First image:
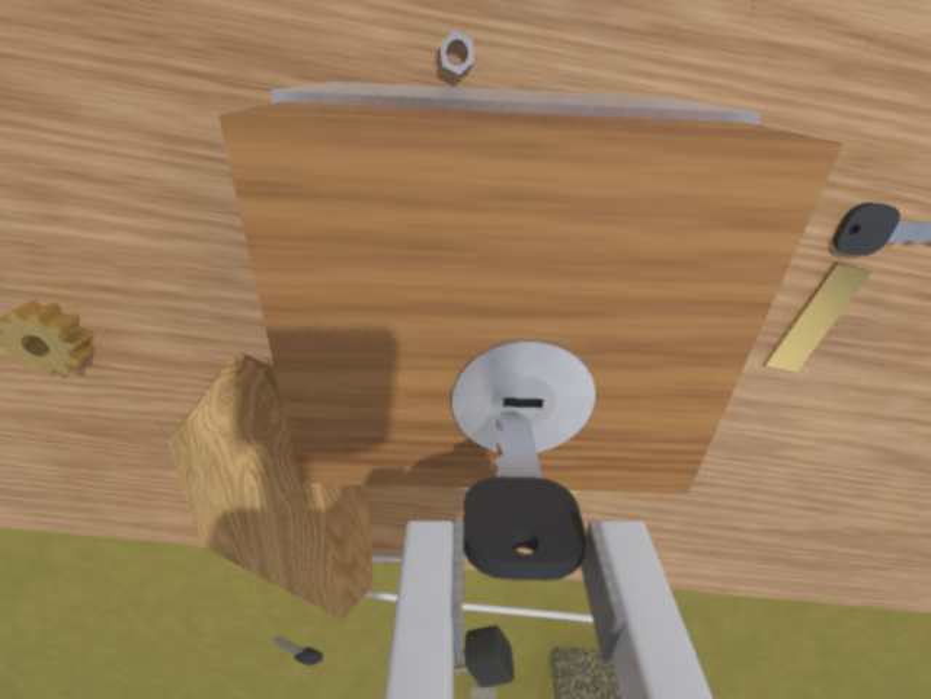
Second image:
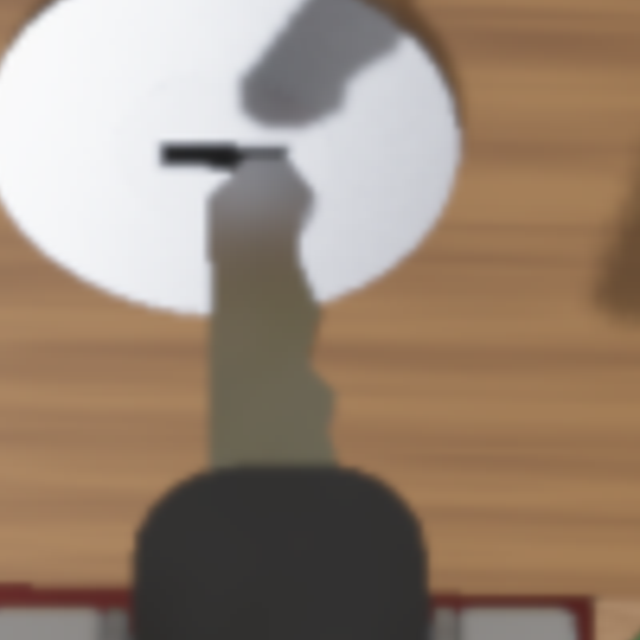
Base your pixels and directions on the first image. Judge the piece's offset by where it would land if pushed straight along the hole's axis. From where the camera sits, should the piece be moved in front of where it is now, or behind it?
in front
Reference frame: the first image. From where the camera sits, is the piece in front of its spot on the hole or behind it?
behind
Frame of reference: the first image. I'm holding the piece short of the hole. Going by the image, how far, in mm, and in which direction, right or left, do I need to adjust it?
3 mm, right
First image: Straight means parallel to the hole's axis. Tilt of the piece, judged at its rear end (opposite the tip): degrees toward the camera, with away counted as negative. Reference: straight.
10°
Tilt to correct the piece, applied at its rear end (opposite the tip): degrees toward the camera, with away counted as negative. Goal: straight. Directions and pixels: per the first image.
-10°
